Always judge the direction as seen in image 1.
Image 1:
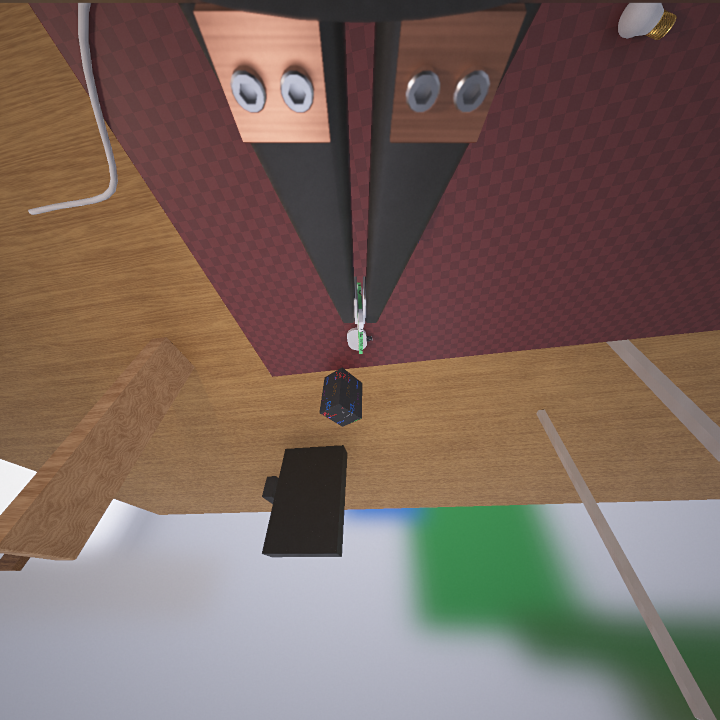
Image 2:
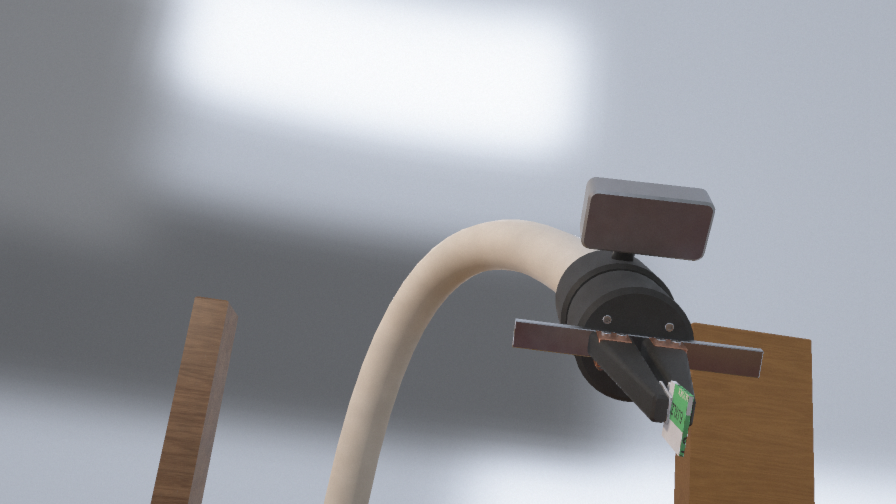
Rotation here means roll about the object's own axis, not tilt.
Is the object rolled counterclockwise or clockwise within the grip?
counterclockwise
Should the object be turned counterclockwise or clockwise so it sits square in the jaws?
clockwise
